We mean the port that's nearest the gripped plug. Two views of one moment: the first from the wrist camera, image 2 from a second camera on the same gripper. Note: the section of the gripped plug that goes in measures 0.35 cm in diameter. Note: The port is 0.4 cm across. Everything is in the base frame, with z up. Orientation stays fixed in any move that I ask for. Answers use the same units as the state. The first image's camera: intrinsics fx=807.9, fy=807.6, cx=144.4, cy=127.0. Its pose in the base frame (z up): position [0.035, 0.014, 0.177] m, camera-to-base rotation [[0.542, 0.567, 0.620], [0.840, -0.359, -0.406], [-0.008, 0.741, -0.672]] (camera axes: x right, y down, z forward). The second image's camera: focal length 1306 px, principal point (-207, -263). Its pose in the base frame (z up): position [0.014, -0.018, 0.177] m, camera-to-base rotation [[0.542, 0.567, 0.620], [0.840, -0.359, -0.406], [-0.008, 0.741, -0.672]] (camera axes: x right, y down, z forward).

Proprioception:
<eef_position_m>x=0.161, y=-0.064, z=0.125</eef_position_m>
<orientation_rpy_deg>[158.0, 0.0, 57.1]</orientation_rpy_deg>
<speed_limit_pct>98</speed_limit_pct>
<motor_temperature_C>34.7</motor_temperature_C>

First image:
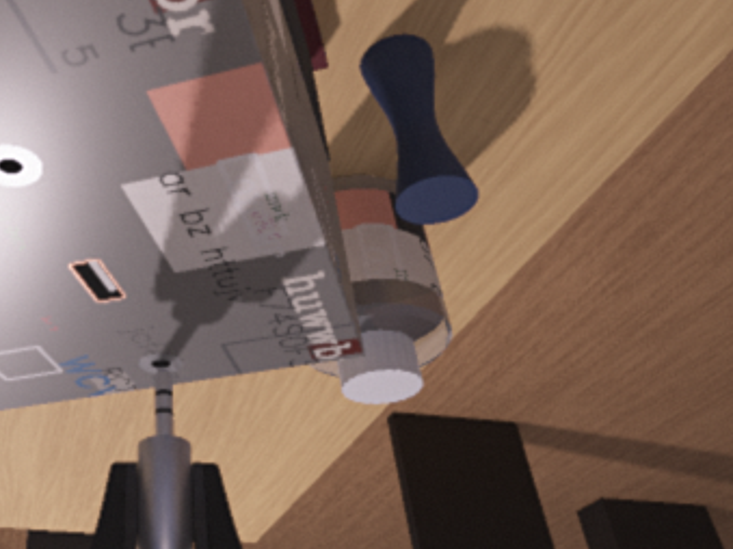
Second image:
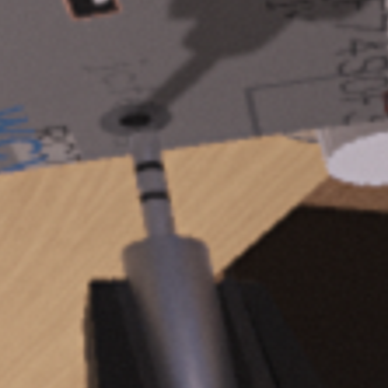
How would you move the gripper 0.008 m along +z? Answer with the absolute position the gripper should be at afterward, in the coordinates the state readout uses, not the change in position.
x=0.161, y=-0.064, z=0.133

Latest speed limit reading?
98%

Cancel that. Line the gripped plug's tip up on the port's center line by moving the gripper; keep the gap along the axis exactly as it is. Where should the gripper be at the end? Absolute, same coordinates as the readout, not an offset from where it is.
x=0.161, y=-0.065, z=0.125
